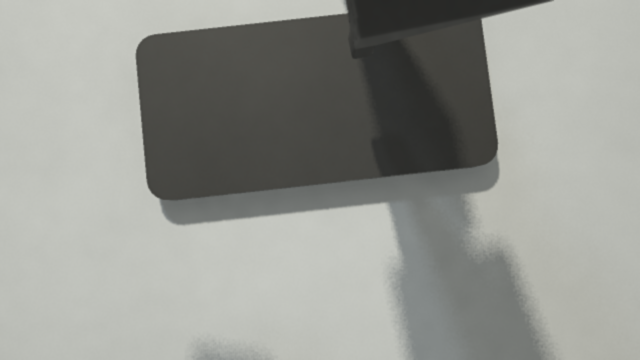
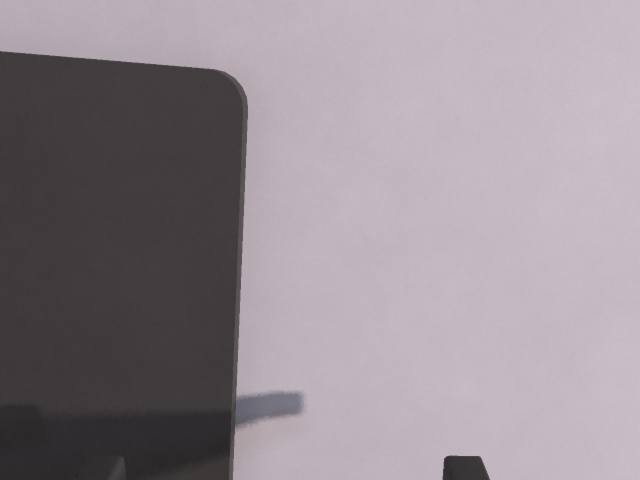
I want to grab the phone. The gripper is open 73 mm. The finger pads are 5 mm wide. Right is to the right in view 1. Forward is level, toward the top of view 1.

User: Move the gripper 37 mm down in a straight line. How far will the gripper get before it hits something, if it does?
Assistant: About 27 mm
